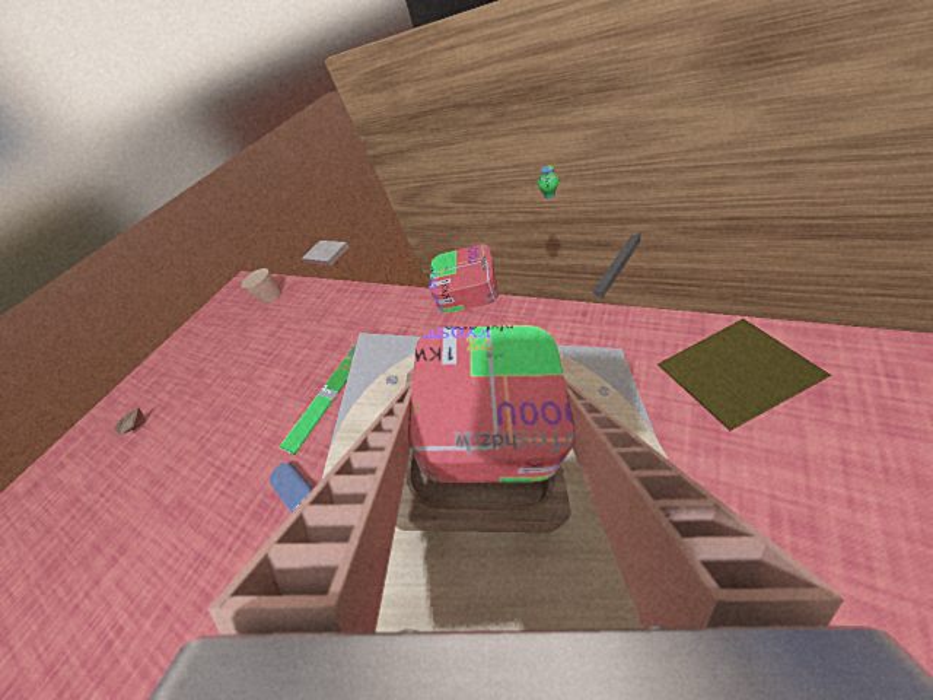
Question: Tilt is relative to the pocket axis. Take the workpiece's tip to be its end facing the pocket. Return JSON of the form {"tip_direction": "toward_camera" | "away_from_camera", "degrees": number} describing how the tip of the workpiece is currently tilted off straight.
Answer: {"tip_direction": "away_from_camera", "degrees": 4.8}
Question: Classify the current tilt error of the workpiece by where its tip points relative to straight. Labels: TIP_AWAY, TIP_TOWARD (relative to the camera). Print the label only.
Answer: TIP_AWAY
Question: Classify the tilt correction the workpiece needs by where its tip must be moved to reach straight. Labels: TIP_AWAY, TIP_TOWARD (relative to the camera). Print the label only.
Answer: TIP_TOWARD
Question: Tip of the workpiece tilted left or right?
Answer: Right
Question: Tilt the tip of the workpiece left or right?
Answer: Left
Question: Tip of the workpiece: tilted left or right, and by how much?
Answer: Right by 4.9°
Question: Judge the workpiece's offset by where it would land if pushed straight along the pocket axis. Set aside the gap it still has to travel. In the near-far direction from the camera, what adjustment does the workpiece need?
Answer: Move it nearer the camera.
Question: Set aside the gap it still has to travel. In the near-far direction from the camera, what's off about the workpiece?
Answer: It's too far from the camera.
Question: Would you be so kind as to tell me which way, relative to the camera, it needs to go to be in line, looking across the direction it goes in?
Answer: Toward the camera
